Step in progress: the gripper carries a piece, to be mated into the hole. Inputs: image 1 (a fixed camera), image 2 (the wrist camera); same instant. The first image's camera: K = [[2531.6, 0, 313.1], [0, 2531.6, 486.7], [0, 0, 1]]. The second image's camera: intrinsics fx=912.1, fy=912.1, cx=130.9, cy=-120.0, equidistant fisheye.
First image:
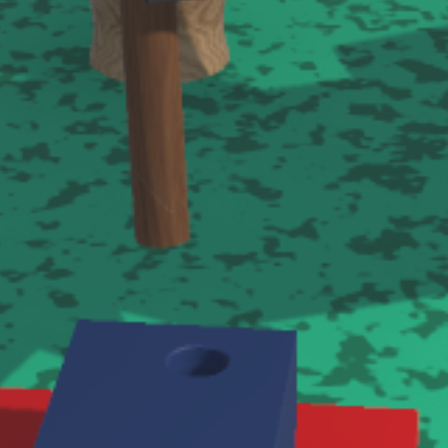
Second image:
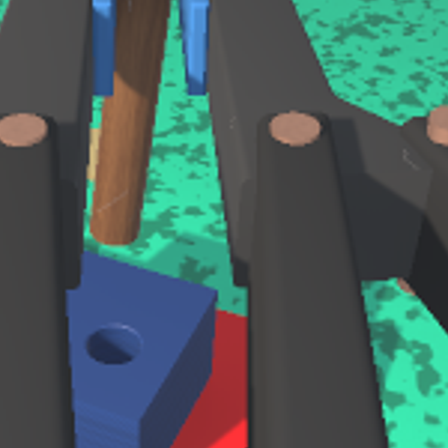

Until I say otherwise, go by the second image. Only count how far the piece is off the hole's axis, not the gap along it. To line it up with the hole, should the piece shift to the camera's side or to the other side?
the camera's side
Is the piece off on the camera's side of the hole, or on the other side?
the other side
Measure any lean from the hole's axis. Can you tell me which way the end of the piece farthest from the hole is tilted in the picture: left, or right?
Right
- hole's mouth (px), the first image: (198, 360)
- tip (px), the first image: (162, 237)
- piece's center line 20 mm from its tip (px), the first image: (155, 120)
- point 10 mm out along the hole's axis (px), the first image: (197, 308)
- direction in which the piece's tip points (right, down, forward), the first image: [0.03, 0.89, 0.45]
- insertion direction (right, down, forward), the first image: [-0.01, 0.84, 0.54]
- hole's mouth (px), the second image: (114, 344)
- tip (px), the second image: (114, 230)
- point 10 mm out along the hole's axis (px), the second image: (113, 307)
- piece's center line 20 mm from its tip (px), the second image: (125, 139)
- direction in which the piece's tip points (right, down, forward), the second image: [-0.10, 0.95, 0.30]
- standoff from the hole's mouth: 24 mm
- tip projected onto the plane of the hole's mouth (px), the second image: (115, 323)
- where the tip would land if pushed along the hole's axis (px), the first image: (165, 365)
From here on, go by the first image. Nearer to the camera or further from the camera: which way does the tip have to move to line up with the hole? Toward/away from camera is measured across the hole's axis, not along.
further
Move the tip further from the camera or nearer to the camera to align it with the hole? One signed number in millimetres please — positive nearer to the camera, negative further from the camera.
-1
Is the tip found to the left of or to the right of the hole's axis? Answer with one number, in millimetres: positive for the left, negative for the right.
5
